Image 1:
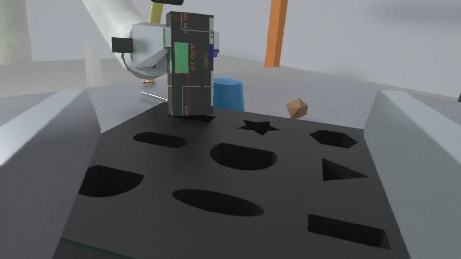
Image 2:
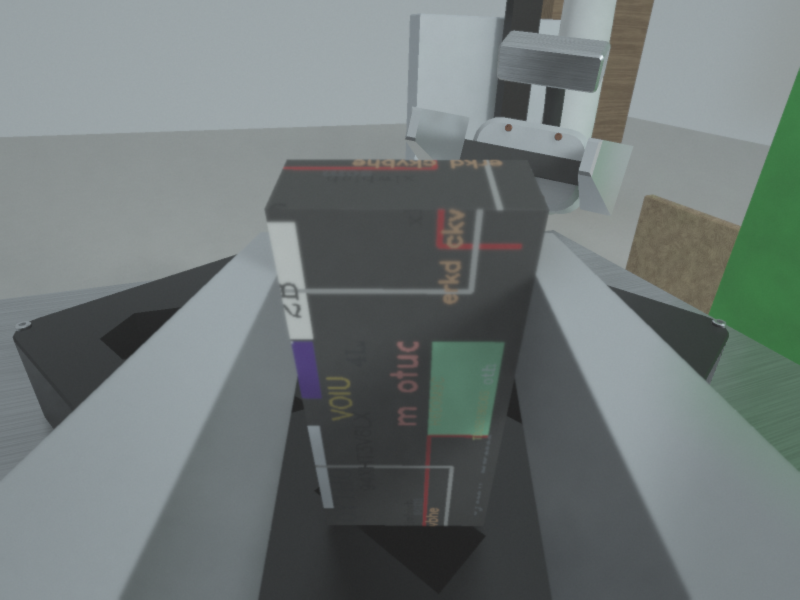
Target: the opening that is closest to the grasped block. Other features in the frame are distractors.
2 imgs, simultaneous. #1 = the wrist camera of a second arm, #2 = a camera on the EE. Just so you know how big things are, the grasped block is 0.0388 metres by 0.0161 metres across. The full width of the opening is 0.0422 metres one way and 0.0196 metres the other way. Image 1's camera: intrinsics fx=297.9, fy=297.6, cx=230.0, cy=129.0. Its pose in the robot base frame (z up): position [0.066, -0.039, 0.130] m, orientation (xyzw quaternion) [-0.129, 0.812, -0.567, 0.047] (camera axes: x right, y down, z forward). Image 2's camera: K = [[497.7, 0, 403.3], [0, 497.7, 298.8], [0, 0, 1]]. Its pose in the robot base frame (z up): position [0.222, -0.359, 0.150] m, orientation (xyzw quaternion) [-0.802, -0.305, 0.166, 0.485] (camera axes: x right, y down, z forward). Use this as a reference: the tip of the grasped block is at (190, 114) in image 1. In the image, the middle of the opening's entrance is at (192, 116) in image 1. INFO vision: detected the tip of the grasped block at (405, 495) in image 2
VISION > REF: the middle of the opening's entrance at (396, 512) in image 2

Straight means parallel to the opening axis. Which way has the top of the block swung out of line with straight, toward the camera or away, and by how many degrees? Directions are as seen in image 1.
Away from the camera, 11°
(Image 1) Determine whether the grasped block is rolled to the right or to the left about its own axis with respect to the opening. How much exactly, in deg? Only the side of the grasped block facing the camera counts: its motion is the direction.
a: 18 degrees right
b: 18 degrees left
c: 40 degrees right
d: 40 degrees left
c
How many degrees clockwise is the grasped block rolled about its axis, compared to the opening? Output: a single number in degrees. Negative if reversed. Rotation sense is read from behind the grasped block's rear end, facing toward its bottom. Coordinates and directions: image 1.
-40
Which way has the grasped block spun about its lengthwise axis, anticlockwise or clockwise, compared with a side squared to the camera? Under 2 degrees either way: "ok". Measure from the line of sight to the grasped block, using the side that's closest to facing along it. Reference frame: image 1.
anticlockwise
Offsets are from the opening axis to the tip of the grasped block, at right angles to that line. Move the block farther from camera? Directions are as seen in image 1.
Yes
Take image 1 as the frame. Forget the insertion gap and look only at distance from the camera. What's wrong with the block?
Too close to the camera.
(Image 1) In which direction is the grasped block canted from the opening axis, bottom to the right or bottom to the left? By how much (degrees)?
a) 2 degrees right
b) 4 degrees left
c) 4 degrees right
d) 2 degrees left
a
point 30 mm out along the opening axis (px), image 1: (192, 85)
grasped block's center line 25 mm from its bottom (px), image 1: (190, 87)
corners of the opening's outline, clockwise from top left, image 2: (313, 490), (364, 451), (486, 535), (438, 594)
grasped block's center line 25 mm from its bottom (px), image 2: (405, 437)
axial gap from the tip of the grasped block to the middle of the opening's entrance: 3.3 mm
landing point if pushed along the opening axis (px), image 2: (405, 503)
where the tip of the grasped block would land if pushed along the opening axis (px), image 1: (190, 117)
